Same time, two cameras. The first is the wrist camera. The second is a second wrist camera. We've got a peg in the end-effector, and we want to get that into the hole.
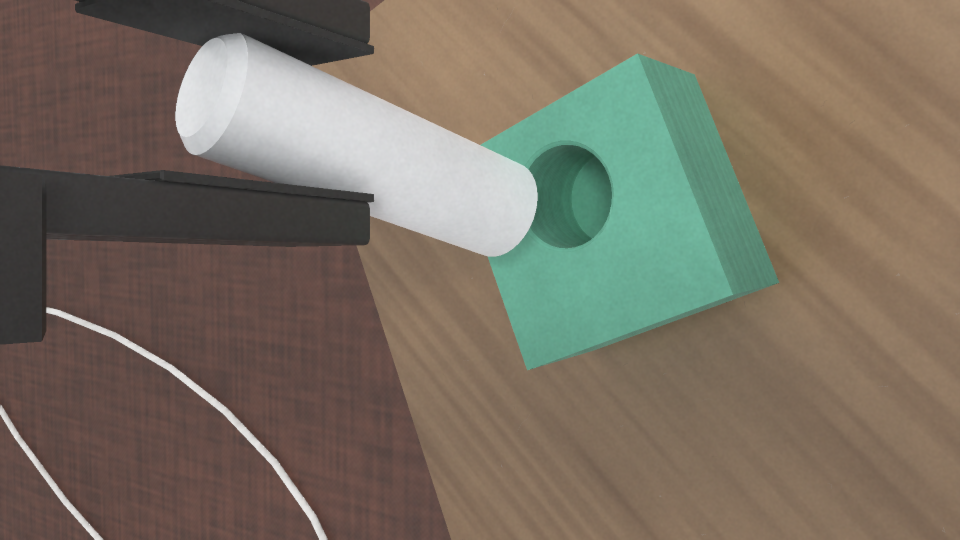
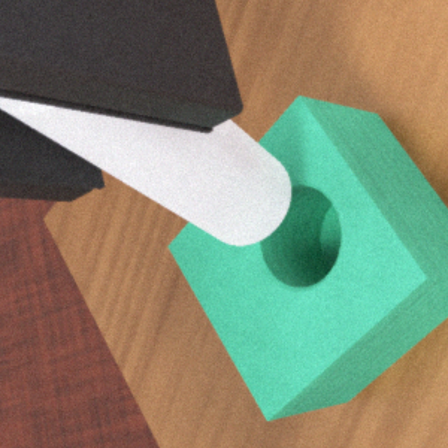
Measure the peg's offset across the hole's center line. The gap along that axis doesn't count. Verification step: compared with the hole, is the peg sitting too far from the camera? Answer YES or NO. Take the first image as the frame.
YES
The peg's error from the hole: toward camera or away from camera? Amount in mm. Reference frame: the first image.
Away from camera, 7.7 mm.
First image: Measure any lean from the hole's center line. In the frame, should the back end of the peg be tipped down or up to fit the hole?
down
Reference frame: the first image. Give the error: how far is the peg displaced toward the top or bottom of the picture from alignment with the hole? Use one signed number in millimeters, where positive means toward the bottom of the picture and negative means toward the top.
+3.1 mm
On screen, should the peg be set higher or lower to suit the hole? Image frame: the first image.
higher
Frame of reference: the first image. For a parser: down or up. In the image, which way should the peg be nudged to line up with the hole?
up
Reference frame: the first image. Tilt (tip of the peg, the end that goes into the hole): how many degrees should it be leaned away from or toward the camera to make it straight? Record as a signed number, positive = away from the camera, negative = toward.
12.5°
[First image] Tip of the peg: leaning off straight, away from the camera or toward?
Toward
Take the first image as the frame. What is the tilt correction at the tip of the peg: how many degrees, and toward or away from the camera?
12.5° away from the camera
